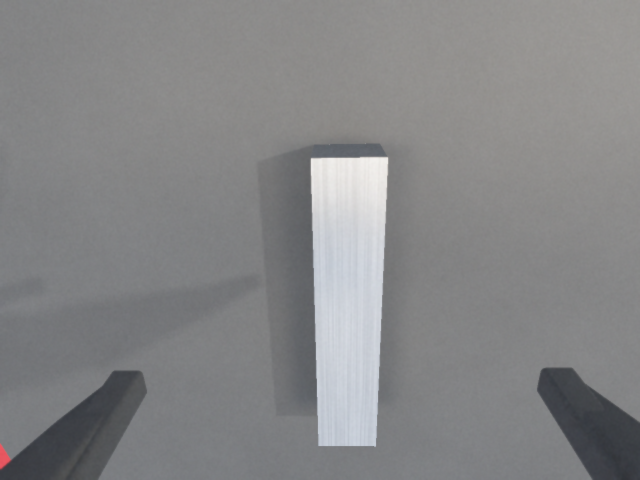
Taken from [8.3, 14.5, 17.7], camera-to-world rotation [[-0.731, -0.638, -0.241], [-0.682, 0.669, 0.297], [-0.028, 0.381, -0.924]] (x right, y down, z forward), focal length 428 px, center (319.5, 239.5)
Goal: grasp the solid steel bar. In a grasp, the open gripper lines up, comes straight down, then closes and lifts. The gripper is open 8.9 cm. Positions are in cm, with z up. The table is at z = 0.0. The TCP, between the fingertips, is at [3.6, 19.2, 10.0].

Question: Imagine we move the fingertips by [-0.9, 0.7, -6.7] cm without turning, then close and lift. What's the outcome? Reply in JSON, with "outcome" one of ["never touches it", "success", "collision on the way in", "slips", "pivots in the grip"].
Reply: {"outcome": "never touches it"}
